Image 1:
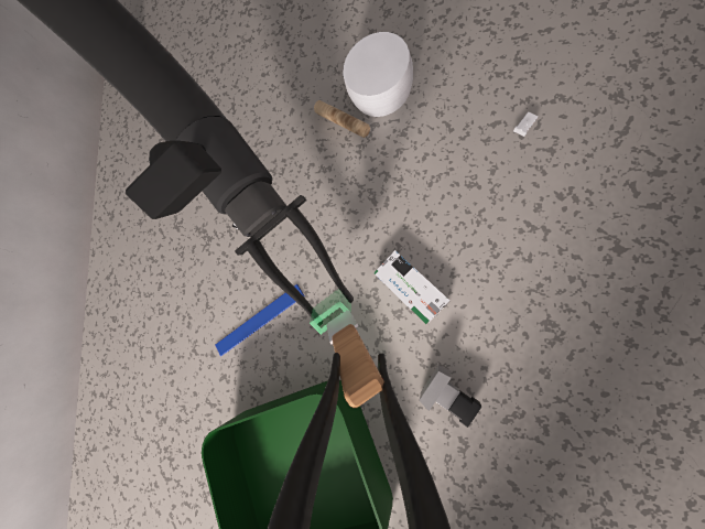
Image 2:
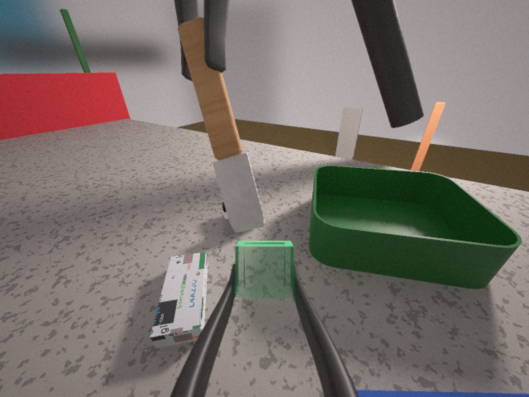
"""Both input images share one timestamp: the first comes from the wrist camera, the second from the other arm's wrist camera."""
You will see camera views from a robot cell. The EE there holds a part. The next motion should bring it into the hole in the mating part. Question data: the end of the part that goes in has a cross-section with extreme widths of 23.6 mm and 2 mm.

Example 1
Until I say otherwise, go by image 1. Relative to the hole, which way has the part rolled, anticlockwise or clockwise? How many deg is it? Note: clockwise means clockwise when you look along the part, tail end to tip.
clockwise, 7 degrees
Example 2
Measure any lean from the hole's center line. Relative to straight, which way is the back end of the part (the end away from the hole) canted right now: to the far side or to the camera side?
Camera side
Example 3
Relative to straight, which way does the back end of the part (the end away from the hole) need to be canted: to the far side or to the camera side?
Far side
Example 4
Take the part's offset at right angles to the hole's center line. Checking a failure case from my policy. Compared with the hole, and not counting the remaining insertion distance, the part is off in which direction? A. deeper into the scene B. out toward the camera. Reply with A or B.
B
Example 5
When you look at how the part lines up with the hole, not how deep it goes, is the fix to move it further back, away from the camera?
Yes
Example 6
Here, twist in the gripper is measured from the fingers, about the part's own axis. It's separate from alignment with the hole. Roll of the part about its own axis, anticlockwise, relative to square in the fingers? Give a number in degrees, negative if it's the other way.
32
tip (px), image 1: (337, 316)
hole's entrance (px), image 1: (330, 318)
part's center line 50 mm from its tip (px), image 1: (344, 334)
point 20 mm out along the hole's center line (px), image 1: (328, 329)
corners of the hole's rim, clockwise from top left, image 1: (316, 324), (339, 307), (343, 311), (321, 328)
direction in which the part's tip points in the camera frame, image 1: [-0.14, -0.07, 0.99]
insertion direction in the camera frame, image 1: [-0.01, -0.31, 0.95]
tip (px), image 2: (249, 229)
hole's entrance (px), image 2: (264, 243)
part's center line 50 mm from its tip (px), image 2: (229, 157)
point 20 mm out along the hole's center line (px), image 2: (264, 214)
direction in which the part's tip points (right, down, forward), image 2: [0.25, 0.96, 0.13]
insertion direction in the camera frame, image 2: [0.00, 1.00, 0.03]
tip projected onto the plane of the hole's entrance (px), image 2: (249, 243)
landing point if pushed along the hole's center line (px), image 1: (338, 311)
